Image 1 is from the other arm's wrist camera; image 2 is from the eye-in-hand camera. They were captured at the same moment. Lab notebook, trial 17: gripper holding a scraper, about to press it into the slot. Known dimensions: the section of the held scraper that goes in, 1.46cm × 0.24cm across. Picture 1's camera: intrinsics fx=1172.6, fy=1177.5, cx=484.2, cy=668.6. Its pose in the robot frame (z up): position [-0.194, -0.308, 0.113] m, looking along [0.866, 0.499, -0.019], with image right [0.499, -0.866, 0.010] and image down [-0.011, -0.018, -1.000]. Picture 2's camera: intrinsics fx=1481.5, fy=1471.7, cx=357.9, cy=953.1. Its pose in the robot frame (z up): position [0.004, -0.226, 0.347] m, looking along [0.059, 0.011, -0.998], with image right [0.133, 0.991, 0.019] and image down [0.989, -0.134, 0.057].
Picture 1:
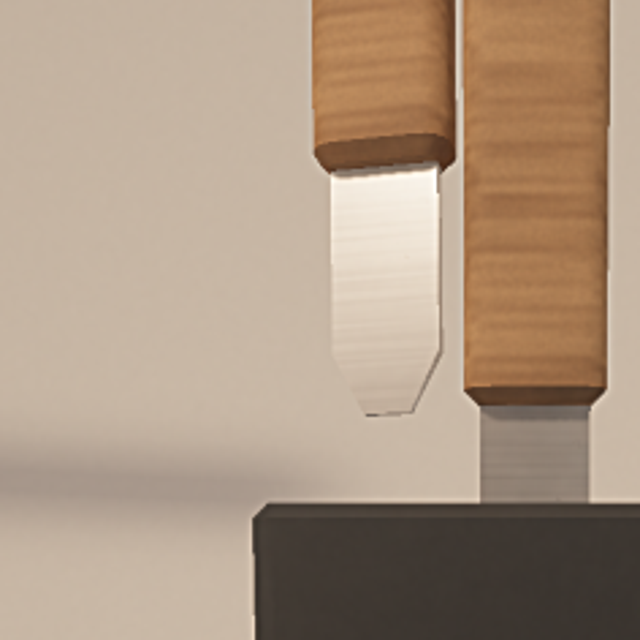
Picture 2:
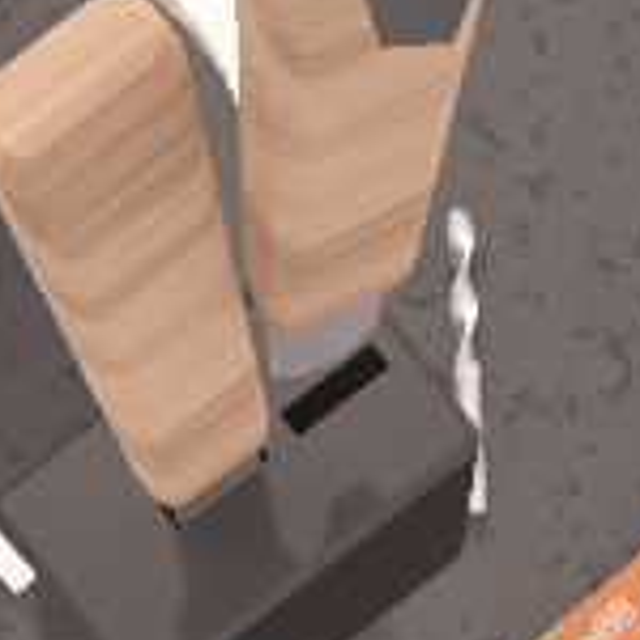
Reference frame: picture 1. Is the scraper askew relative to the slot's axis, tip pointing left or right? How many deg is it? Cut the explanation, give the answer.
0 degrees
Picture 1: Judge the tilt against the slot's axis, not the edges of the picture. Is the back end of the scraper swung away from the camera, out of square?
Yes
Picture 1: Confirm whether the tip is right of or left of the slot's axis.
right
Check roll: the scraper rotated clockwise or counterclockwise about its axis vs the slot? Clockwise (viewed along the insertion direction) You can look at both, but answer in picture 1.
clockwise
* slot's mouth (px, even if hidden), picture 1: [374, 506]
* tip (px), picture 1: [388, 414]
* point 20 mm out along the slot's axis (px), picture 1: [372, 353]
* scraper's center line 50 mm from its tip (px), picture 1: [384, 42]
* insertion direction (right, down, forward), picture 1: [0.00, 0.99, 0.11]
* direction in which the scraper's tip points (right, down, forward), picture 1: [0.01, 1.00, -0.02]
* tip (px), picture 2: [319, 363]
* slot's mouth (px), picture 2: [334, 389]
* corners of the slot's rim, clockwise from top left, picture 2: [278, 413], [371, 341], [390, 366], [297, 437]
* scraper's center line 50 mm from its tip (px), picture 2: [337, 202]
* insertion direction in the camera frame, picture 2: [0.03, 0.02, 1.00]
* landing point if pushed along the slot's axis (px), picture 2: [323, 398]
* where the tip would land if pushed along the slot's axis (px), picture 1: [389, 506]
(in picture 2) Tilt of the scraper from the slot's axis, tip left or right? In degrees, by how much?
left, 4 degrees
